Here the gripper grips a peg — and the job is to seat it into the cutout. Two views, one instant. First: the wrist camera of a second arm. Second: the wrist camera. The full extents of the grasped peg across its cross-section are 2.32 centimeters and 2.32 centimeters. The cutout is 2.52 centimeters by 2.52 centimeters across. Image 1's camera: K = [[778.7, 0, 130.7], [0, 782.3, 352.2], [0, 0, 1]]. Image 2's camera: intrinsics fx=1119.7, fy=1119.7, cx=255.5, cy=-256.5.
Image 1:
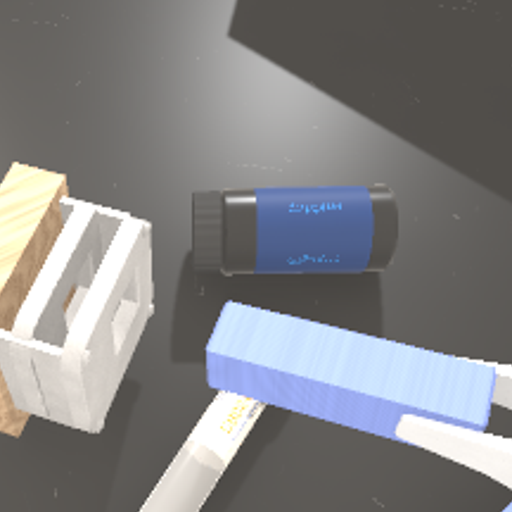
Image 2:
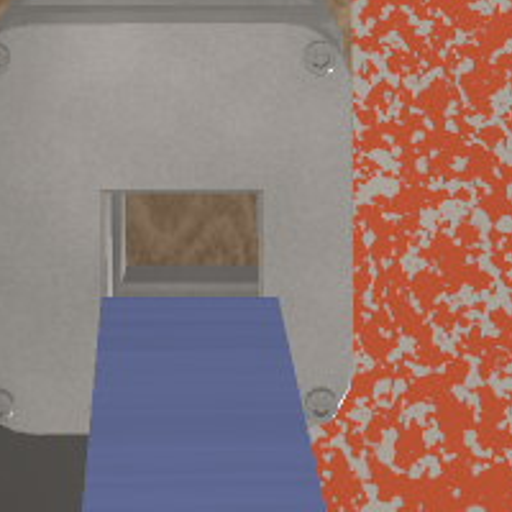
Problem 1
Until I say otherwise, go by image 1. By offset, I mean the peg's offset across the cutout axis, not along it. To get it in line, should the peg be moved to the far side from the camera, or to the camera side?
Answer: To the far side from the camera, 4.9 mm.
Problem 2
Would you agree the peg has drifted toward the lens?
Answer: Yes
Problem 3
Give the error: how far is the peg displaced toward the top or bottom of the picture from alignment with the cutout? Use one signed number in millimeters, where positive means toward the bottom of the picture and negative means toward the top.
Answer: +2.1 mm
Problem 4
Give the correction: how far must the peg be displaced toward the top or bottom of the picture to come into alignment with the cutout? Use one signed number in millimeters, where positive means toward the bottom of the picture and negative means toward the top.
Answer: -2.1 mm
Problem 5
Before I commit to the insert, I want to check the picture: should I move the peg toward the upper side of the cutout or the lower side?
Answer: Move it toward the upper side in the picture.
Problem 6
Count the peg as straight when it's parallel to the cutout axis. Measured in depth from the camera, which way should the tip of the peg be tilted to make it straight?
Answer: Toward the camera
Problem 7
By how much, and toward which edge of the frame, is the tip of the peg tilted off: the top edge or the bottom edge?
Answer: 2° toward the bottom edge
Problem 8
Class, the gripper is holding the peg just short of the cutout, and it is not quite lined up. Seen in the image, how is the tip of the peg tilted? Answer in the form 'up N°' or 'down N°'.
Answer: down 2°
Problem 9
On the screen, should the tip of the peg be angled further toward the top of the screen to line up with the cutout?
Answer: Yes
